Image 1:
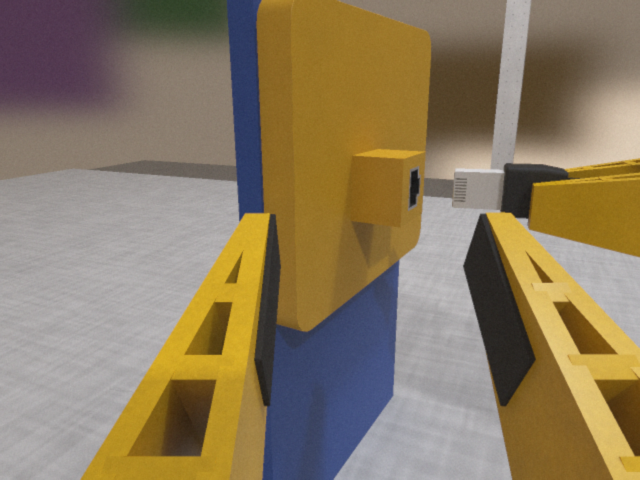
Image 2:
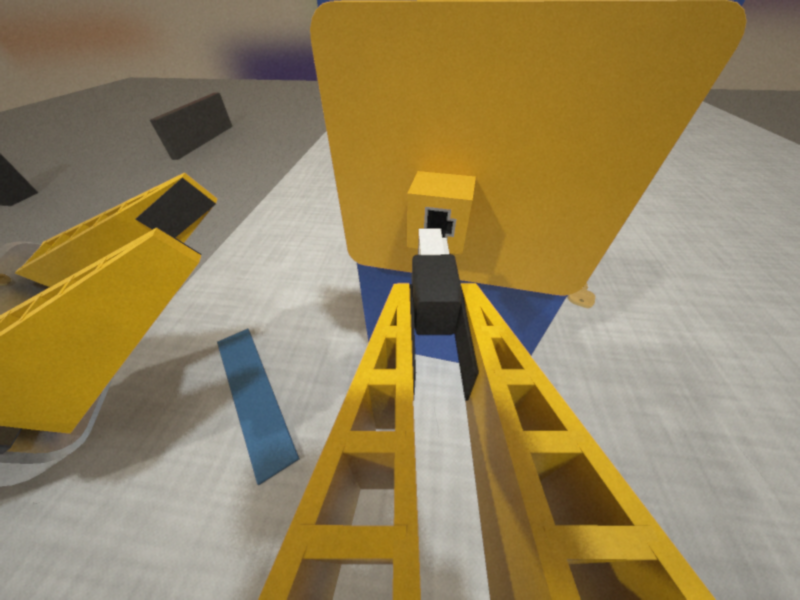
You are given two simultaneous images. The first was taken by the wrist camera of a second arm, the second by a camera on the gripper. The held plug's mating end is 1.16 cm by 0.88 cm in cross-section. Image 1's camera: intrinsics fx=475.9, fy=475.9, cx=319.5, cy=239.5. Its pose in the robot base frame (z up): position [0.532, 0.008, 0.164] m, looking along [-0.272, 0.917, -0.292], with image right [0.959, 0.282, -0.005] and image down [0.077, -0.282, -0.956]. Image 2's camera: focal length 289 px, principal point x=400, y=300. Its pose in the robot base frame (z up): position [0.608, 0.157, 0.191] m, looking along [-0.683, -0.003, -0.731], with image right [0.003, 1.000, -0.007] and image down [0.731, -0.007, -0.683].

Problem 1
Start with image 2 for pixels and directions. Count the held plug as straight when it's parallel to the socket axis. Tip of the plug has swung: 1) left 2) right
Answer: 1
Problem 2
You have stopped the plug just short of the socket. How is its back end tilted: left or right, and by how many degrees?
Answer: Right, 13°
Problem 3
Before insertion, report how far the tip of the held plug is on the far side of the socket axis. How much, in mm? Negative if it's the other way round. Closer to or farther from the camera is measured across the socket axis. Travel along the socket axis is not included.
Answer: -1
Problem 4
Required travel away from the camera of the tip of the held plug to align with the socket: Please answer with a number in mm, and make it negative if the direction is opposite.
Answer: 1
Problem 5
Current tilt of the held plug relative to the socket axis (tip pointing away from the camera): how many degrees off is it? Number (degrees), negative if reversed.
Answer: 3
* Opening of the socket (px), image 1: x=413, y=188
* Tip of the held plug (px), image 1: x=453, y=187
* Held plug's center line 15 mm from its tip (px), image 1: x=502, y=189
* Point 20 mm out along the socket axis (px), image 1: x=473, y=193
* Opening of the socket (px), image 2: x=436, y=225
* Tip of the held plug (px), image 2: x=428, y=244
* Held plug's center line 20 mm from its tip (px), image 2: x=433, y=286
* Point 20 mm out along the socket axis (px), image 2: x=426, y=260
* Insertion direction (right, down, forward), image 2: [0.23, -0.71, 0.66]
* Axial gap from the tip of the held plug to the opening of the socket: 14 mm
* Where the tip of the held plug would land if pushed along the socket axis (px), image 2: x=434, y=222
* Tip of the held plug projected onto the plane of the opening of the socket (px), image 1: x=413, y=184
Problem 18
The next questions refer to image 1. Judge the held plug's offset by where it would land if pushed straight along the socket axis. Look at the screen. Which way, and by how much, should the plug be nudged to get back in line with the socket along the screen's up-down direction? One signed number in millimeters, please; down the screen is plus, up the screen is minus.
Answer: +1 mm
